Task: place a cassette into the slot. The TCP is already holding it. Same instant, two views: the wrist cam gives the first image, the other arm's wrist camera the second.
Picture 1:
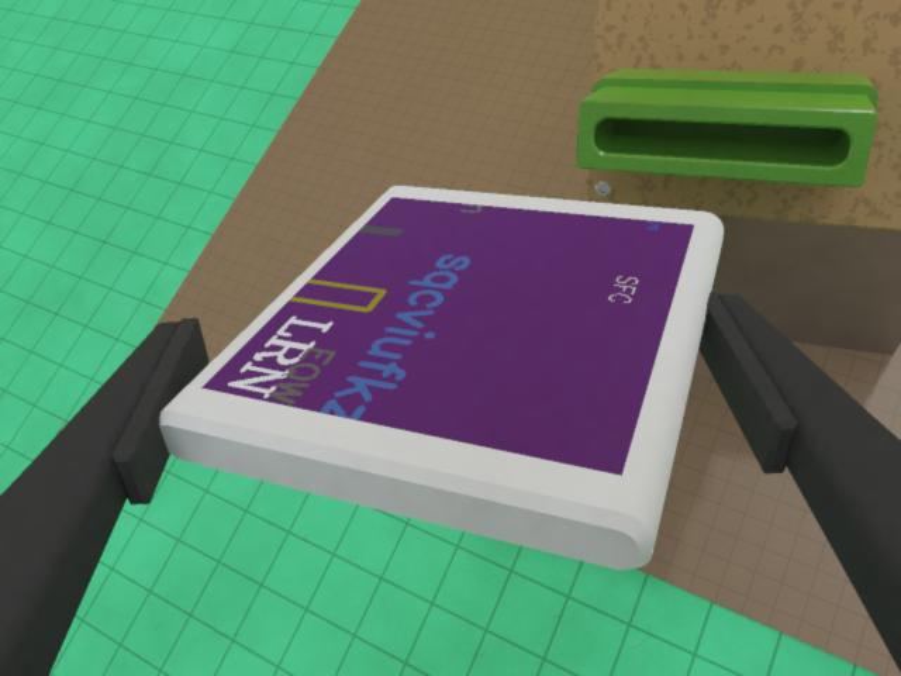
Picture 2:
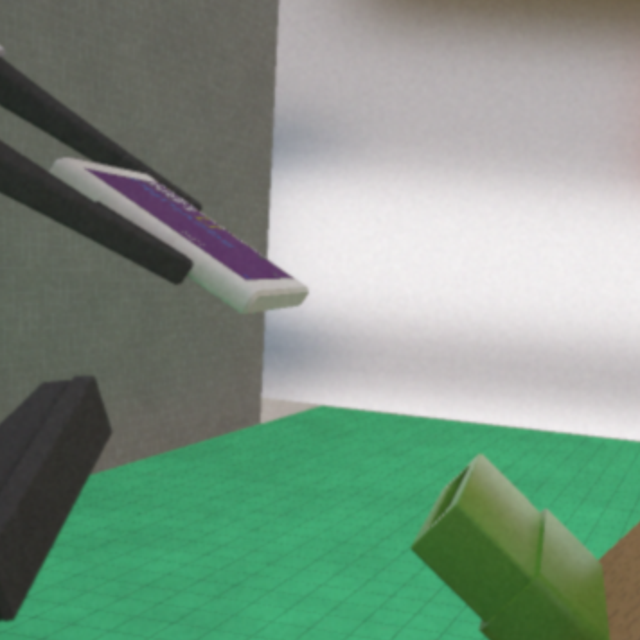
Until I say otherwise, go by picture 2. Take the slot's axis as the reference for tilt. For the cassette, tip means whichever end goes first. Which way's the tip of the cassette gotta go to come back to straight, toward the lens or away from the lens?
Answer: Away

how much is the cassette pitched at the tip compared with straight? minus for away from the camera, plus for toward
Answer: +3°

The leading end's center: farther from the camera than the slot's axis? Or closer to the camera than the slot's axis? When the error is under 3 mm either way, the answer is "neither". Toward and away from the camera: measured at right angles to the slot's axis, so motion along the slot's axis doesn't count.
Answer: farther

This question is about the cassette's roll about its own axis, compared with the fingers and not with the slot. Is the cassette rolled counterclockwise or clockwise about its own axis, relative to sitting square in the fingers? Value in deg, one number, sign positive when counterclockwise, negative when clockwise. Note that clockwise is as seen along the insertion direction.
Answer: +3

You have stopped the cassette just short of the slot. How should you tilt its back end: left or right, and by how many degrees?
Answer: Right, 10°
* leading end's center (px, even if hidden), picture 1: (543, 216)
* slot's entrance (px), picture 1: (714, 142)
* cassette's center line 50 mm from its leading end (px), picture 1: (403, 439)
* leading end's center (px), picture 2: (281, 301)
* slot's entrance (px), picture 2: (448, 495)
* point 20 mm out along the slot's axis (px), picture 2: (391, 437)
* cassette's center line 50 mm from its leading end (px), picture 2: (122, 191)
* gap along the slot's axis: 65.4 mm
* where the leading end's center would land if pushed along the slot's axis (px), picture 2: (458, 478)
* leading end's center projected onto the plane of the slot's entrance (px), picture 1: (624, 136)
